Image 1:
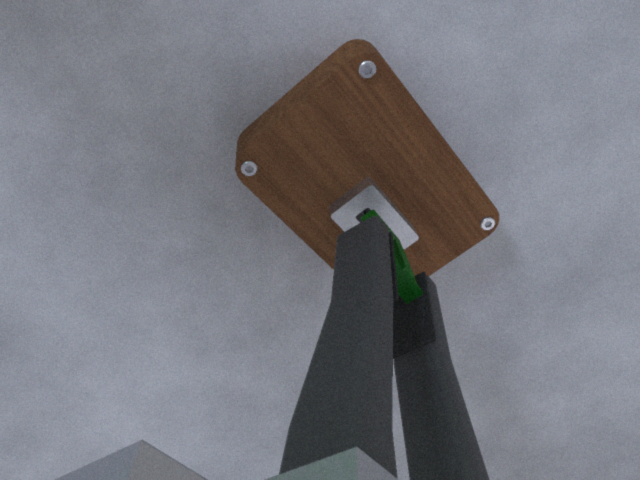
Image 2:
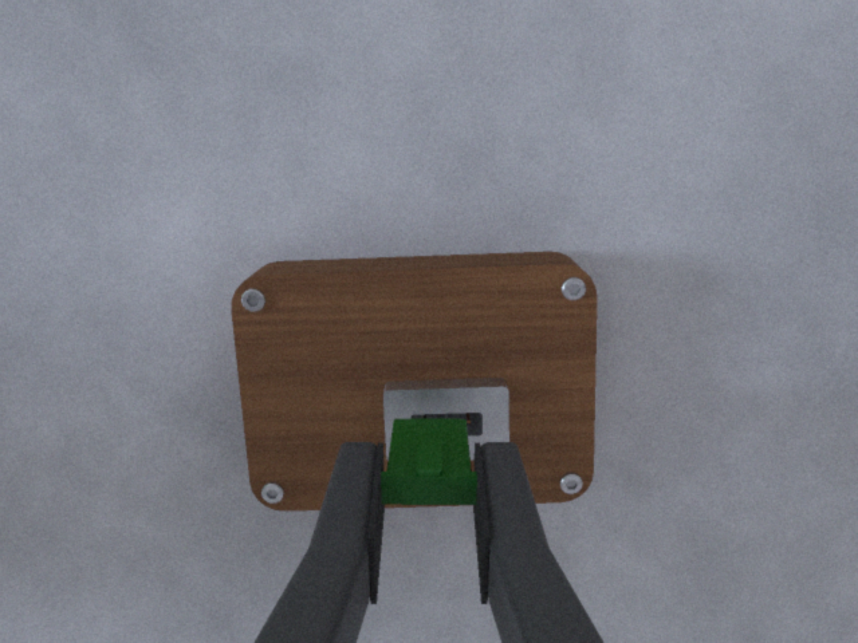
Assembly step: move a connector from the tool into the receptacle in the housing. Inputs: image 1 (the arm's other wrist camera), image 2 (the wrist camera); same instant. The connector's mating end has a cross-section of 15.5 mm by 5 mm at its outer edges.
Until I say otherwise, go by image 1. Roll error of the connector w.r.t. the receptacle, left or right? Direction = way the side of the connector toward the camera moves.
right
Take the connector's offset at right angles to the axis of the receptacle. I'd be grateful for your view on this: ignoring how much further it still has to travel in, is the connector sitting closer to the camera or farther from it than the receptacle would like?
closer
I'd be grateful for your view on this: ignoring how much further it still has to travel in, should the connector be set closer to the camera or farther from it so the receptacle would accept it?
farther
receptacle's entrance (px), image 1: (375, 227)
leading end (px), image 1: (380, 228)
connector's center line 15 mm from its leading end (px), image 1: (389, 255)
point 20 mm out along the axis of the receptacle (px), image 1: (387, 261)
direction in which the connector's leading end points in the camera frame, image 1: [-0.09, -0.53, 0.84]
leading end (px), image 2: (429, 429)
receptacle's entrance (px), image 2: (446, 425)
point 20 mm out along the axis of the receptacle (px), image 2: (448, 464)
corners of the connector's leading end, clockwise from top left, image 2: (393, 418), (466, 418), (465, 440), (393, 439)
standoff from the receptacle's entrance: 9 mm
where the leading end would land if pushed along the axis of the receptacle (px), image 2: (430, 414)
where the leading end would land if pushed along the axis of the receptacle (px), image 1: (375, 215)
